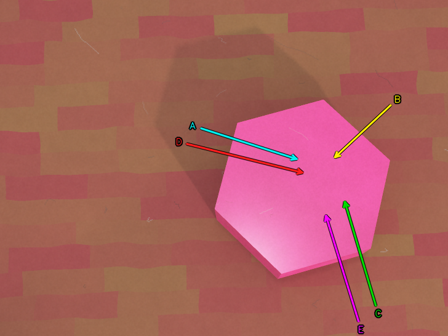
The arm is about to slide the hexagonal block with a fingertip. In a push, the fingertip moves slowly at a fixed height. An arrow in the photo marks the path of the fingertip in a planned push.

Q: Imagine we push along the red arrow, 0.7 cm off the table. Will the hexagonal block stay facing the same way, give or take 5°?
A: No.
